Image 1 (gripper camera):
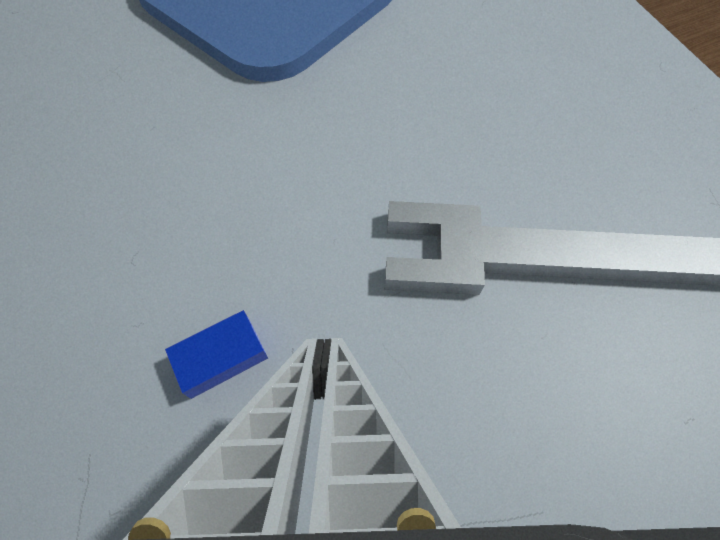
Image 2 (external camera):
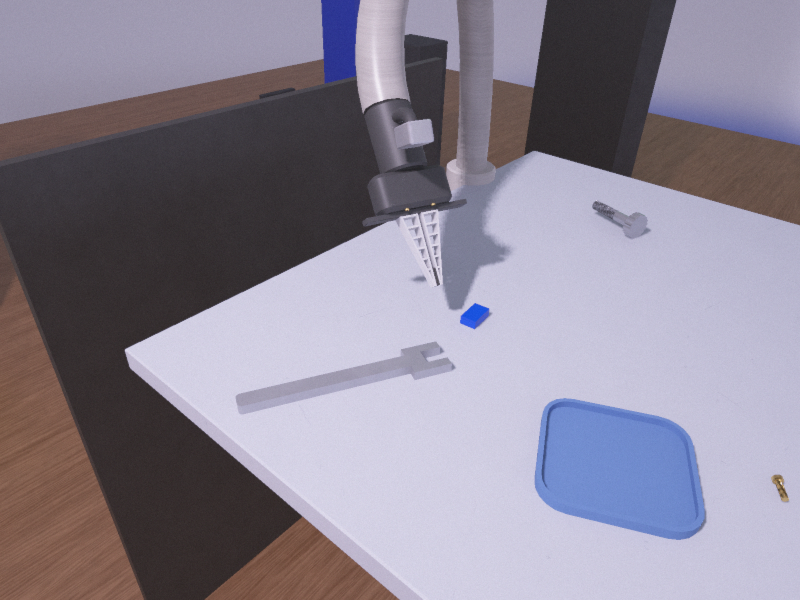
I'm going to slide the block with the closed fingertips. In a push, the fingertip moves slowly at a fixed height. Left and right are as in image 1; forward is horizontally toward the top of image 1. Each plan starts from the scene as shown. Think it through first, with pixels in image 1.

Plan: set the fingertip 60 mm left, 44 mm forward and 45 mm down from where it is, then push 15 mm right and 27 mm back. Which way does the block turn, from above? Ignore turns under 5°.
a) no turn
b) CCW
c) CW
Center of mass: (217, 353)
Path: (199, 287) to (226, 345)
Looking along the push, its line passes 5 mm left of the center of mass.
Pushing on the left turns it clockwise.
Answer: c

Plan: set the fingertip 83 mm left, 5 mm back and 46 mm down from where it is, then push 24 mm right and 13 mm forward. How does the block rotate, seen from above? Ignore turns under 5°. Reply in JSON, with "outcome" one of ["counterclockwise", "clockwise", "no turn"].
Center of mass: (217, 353)
Path: (123, 400) to (187, 367)
The line of the push goes through the center of mass.
That leaves almost no lever to turn it.
Answer: {"outcome": "no turn"}

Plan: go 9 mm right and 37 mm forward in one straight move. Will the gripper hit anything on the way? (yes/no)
Path of the gripper's tip: (325, 353) to (354, 250)
Height above the table: 52 mm to 52 mm
Nothing is in the way.
Answer: no

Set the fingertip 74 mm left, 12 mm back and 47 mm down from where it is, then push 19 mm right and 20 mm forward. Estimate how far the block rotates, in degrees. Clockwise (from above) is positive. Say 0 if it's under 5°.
Center of mass: (217, 353)
Path: (142, 419) to (199, 368)
The line of the push goes through the center of mass.
That leaves almost no lever to turn it.
Answer: 0
